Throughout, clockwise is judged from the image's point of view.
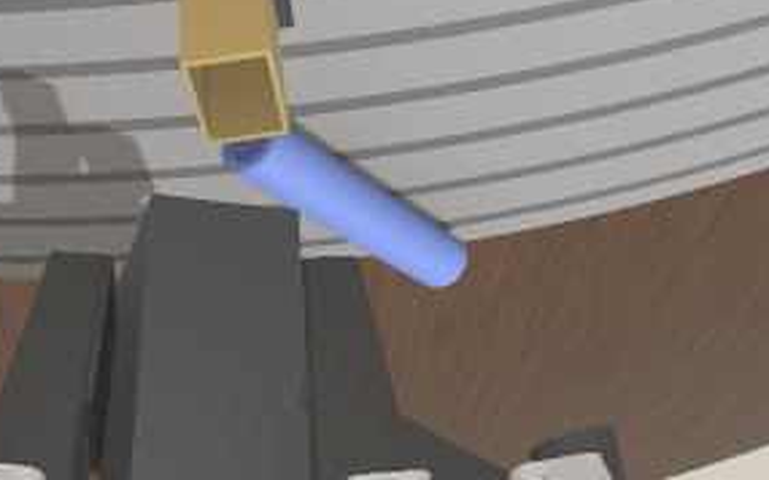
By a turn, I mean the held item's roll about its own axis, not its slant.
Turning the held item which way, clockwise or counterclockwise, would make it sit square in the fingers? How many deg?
12° counterclockwise
